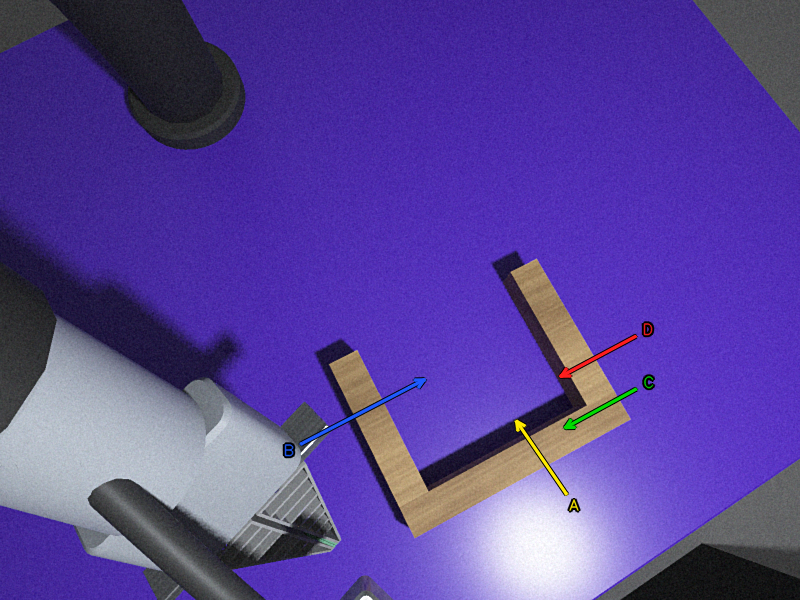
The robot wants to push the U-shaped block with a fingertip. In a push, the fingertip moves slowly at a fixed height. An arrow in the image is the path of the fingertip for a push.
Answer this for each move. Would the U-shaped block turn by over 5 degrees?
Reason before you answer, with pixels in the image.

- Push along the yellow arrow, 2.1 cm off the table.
Center of mass: [487, 414]
Path: [566, 494] to [516, 421]
Looking along the push, its line passes 1.4 cm right of the center of mass.
Pushing on the right turns it counterclockwise.
Answer: Yes
